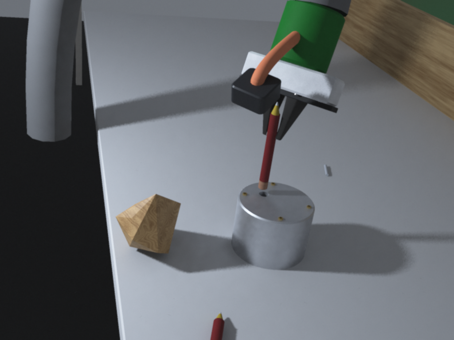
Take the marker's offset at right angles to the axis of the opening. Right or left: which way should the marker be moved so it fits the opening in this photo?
right
